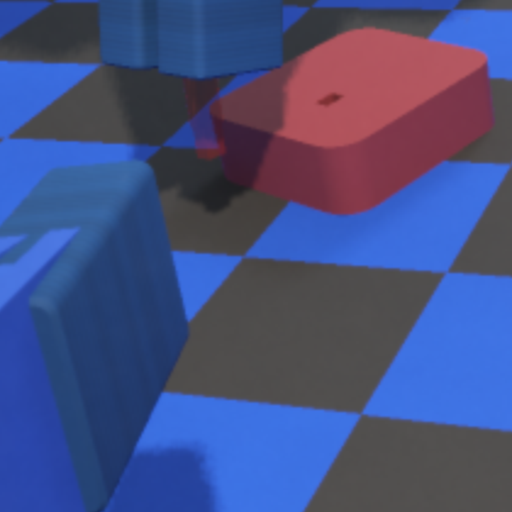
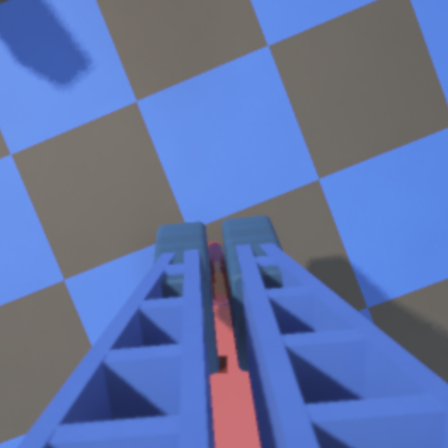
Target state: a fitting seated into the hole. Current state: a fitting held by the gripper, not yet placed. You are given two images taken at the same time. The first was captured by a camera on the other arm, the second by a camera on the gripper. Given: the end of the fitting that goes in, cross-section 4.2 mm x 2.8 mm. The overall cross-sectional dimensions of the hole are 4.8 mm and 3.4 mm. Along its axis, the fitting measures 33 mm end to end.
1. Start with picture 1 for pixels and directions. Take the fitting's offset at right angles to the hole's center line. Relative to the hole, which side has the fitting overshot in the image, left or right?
Left
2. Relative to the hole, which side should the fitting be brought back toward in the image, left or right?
Right
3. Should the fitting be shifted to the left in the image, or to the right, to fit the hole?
It should be shifted to the right.
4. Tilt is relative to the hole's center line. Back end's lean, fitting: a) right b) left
a
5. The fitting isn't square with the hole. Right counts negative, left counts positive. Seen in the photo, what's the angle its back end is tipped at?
-4°
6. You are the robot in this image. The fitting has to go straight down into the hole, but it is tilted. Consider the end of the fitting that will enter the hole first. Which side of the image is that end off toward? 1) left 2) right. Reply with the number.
1
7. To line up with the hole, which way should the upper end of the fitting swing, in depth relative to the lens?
Toward the lens
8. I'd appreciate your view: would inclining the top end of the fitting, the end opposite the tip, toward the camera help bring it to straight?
Yes
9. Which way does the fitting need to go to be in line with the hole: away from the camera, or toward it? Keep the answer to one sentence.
It needs to go away from the camera.
